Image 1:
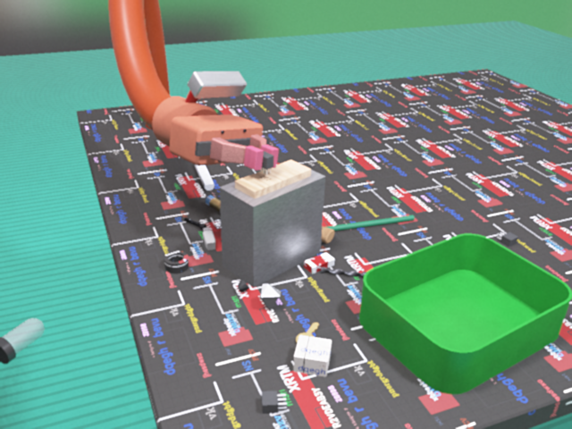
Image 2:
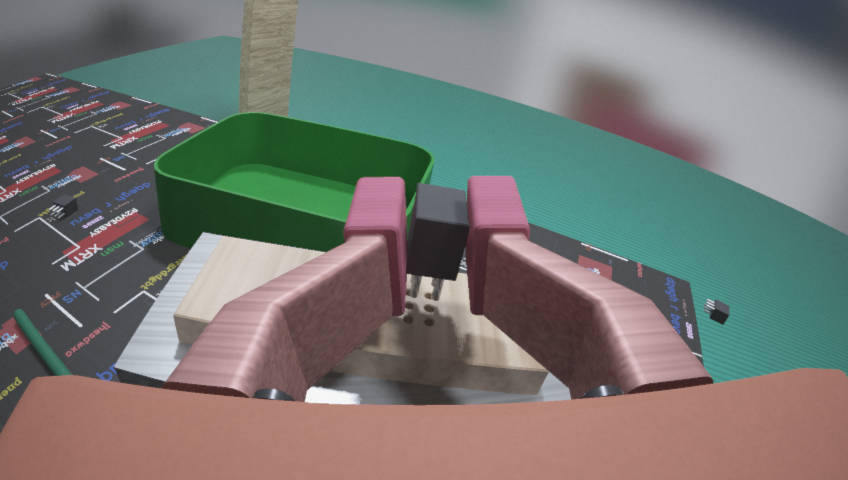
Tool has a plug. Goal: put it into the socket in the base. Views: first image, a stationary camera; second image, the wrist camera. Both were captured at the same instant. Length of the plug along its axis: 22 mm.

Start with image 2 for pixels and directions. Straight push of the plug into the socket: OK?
Yes. It's lined up and straight, so push it straight in.
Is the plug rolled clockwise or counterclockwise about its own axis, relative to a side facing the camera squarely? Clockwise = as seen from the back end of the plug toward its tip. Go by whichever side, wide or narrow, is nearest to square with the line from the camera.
counterclockwise
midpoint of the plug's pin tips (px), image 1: [265, 172]
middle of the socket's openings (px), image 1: [265, 178]
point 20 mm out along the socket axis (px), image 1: [265, 162]
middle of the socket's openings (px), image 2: [419, 306]
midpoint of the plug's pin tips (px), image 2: [424, 283]
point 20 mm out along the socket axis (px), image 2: [434, 239]
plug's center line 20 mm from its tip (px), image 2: [440, 211]
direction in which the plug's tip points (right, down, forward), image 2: [-0.17, 0.83, 0.53]
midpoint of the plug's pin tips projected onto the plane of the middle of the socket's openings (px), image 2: [419, 306]
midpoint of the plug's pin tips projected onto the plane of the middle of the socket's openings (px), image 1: [265, 178]
